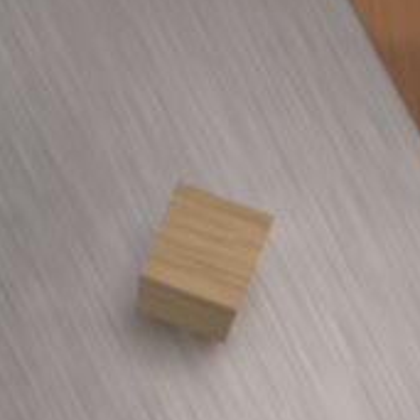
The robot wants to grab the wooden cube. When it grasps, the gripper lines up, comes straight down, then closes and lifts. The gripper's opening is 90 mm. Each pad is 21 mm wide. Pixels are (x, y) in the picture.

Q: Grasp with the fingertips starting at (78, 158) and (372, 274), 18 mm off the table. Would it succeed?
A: Yes.
